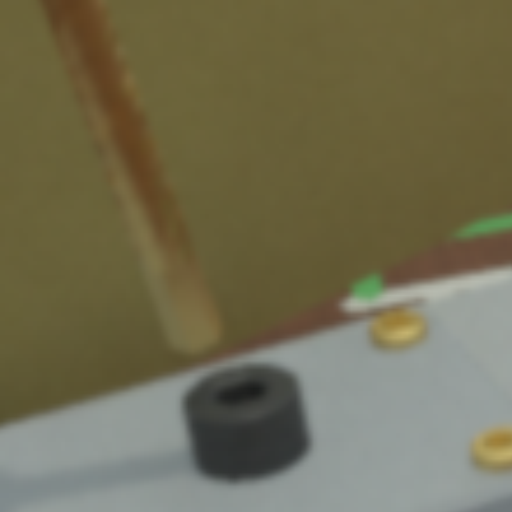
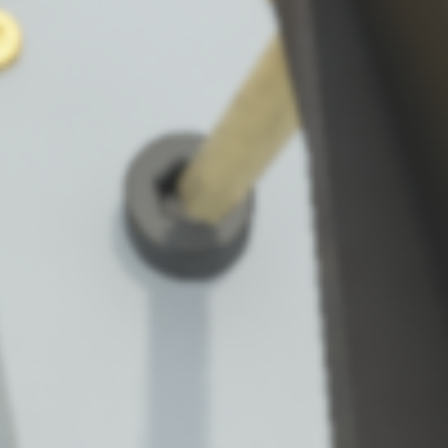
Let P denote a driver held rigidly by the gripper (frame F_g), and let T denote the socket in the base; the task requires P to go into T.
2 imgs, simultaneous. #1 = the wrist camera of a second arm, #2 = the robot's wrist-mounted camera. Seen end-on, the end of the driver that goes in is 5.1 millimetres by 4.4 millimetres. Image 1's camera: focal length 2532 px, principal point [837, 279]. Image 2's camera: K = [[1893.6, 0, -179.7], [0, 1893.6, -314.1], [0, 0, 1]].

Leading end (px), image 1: [197, 339]
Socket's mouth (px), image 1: [240, 389]
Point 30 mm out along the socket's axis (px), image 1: [181, 108]
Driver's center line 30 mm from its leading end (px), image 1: [101, 78]
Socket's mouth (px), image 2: [188, 191]
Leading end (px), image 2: [207, 195]
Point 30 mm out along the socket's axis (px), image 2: [195, 46]
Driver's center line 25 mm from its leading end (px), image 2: [268, 109]
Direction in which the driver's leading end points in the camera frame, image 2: [0.00, 0.49, 0.87]
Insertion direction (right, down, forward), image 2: [0.14, 0.58, 0.80]
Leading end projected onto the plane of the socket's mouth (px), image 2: [205, 223]
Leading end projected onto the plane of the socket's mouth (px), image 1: [211, 401]

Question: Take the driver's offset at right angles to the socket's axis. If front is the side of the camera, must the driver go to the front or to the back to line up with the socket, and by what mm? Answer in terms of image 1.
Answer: To the back, 1.3 mm.

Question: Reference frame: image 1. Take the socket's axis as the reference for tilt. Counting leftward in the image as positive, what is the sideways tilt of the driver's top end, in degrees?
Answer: 6°

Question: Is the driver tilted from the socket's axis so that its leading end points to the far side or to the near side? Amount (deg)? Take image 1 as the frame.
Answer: Far side, 8°

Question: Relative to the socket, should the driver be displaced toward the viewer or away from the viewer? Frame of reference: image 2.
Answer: Away from the viewer

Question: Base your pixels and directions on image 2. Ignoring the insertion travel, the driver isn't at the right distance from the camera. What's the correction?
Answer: Move it farther from the camera.

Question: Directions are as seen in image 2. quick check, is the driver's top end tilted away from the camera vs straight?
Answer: no

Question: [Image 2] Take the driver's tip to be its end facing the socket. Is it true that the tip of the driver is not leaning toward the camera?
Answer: Yes

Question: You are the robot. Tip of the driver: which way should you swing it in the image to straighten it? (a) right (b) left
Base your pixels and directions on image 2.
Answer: a

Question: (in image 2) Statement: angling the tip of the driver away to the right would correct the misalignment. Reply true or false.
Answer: true
